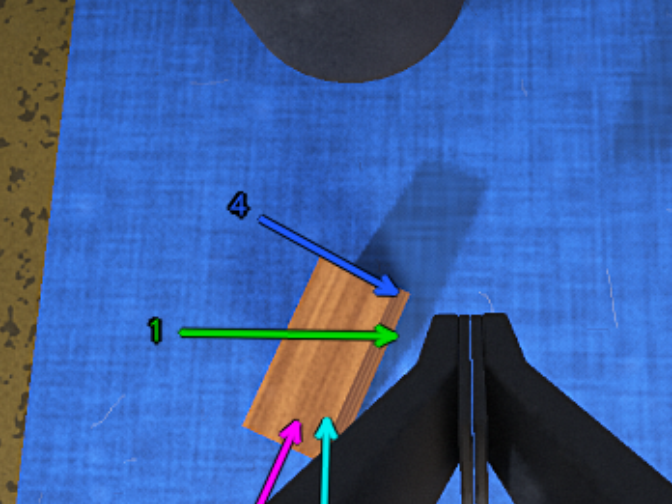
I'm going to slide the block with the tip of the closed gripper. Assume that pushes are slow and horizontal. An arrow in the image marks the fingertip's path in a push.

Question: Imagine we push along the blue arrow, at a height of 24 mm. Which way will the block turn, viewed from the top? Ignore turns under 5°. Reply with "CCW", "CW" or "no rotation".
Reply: CW
